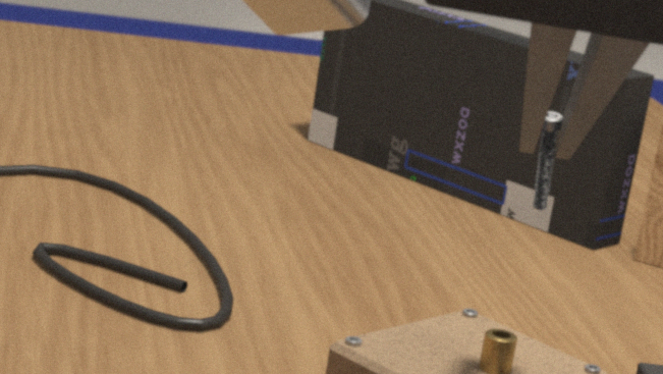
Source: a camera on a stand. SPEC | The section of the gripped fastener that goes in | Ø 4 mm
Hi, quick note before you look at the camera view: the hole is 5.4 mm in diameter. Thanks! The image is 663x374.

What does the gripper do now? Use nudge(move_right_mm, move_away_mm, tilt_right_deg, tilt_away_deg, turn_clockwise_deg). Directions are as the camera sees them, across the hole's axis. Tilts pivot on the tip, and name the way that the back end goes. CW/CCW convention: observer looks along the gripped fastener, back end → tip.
nudge(-3.7, -5.6, 3, 10, 0)
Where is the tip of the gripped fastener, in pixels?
[539, 207]
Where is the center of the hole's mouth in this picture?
[501, 334]
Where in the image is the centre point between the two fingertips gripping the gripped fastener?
[545, 142]
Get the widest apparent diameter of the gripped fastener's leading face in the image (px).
14
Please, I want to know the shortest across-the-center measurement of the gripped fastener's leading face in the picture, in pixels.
6
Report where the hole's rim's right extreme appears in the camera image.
[511, 336]
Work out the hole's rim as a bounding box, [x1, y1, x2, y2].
[491, 330, 511, 338]
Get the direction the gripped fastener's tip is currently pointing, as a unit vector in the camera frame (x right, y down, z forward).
[-0.09, 0.89, 0.44]
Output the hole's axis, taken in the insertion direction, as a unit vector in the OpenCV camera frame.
[-0.17, 0.94, 0.29]
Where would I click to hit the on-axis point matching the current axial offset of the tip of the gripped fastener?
[524, 210]
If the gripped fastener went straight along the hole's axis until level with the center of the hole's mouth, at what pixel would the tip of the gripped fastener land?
[516, 330]
